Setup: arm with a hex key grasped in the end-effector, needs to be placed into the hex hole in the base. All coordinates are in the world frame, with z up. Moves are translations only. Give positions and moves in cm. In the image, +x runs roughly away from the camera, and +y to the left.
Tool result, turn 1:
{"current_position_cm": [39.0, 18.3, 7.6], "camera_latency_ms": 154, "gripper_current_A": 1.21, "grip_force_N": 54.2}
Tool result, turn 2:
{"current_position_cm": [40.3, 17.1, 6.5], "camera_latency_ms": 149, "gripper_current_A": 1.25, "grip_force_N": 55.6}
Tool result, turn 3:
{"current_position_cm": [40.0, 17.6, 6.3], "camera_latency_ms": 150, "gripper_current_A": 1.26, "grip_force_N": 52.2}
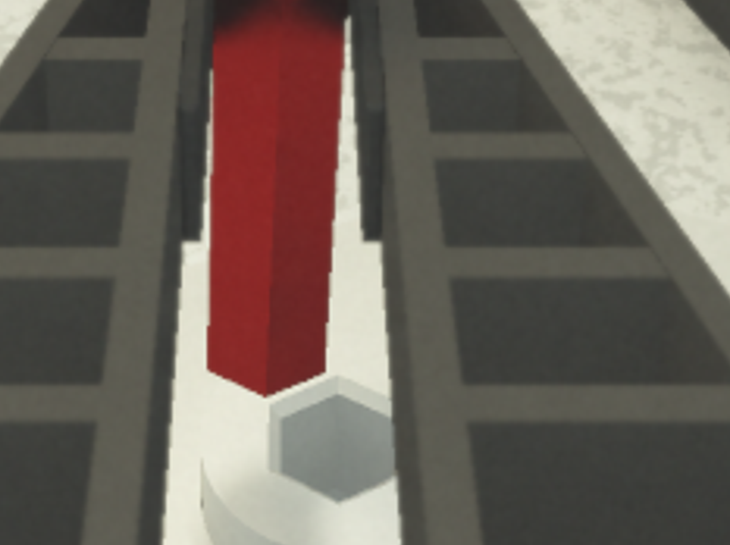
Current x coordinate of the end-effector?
40.0
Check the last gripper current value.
1.26 A
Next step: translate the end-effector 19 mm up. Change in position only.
[0.0, 0.0, 1.9]
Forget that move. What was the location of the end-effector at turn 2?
[40.3, 17.1, 6.5]
